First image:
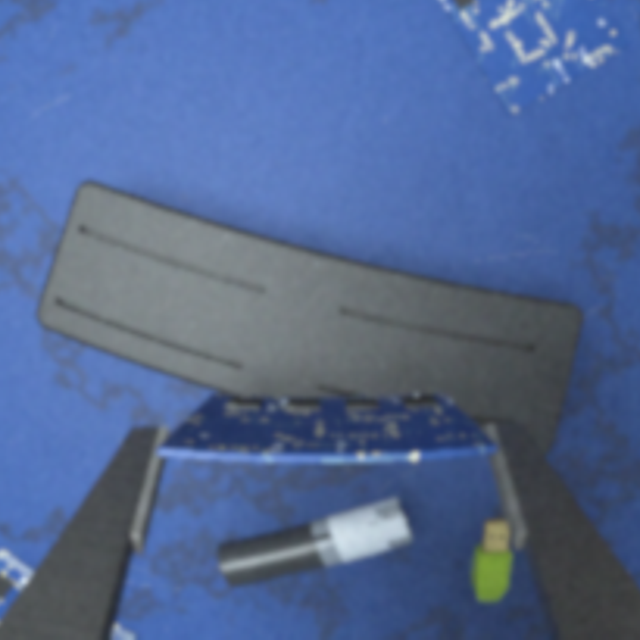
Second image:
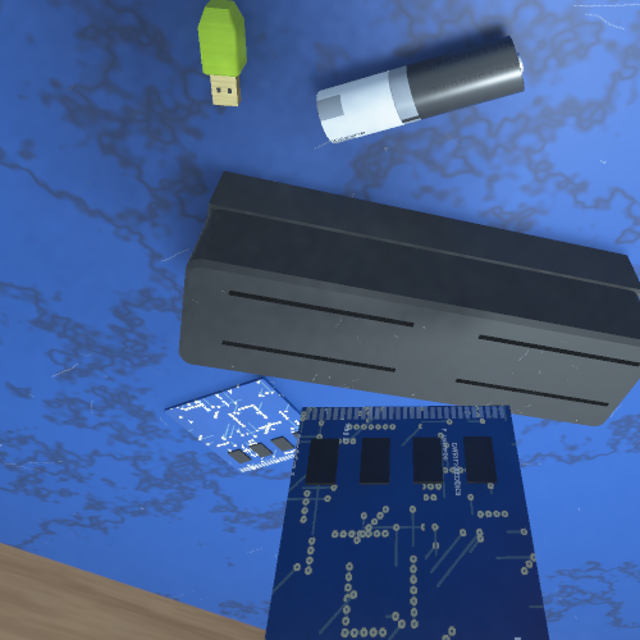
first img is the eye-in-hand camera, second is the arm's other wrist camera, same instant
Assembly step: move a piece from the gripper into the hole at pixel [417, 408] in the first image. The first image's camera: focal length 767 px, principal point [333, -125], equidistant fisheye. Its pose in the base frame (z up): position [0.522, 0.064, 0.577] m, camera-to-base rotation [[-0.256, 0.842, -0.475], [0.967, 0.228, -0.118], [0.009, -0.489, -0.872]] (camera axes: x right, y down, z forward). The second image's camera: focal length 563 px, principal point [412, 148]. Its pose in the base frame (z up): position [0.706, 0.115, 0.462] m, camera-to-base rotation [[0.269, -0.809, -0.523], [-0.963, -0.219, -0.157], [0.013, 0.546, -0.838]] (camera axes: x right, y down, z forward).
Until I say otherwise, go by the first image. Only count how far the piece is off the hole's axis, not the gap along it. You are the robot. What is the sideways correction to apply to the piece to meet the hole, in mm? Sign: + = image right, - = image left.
+26.8 mm
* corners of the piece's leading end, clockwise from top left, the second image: [305, 406], [506, 404], [505, 408], [306, 410]
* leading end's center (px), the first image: [327, 398]
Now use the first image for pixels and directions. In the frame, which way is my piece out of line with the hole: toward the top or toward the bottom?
top
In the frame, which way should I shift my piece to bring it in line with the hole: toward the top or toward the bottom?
bottom
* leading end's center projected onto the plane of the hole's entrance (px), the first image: [326, 383]
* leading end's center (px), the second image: [406, 407]
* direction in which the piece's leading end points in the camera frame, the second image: [-0.01, -0.55, 0.84]
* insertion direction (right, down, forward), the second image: [-0.01, -0.55, 0.84]
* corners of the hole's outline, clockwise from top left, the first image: [319, 382], [514, 420], [513, 427], [317, 389]
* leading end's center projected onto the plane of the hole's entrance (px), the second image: [405, 327]
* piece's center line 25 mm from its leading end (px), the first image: [327, 416]
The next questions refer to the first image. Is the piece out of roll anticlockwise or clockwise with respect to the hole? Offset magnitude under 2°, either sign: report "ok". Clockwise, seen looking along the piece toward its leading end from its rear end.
anticlockwise
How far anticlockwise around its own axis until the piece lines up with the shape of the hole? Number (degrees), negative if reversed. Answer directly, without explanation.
-15.4
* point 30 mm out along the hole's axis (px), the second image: [311, 392]
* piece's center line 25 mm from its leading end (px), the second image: [406, 498]
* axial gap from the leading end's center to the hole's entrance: 29.1 mm
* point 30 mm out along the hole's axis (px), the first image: [430, 427]
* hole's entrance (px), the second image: [323, 309]
